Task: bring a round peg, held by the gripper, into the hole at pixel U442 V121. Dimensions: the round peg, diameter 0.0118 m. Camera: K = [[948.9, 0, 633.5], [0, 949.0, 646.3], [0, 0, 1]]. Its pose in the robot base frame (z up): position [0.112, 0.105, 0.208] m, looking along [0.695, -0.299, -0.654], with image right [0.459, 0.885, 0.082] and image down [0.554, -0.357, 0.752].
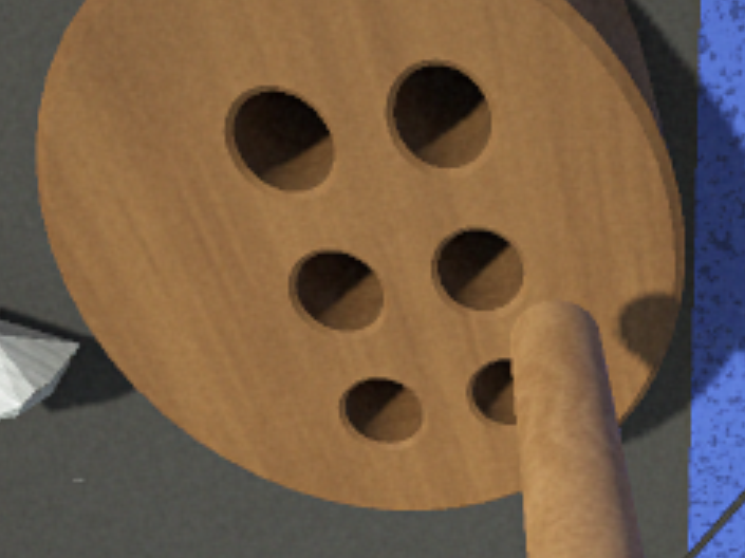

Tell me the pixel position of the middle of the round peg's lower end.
(555, 342)
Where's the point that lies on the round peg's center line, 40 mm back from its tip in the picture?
(585, 552)
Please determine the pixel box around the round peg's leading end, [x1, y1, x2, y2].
[510, 300, 600, 381]
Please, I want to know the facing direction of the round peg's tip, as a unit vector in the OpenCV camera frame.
[-0.13, -0.75, 0.65]
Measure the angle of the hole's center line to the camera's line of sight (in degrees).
21°
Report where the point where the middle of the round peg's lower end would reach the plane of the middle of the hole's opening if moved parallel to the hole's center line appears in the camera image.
(549, 223)
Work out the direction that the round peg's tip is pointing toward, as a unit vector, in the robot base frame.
[-0.02, -0.04, -1.00]
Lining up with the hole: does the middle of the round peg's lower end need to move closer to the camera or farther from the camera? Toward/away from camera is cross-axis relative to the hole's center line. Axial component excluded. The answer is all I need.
closer
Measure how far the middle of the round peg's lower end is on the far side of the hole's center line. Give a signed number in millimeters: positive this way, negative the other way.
13
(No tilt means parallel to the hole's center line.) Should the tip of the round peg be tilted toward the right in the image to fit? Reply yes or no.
yes
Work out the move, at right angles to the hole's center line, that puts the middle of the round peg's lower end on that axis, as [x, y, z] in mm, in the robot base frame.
[-19.6, -5.5, 0.0]
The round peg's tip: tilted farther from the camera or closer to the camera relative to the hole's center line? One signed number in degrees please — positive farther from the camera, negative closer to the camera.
1
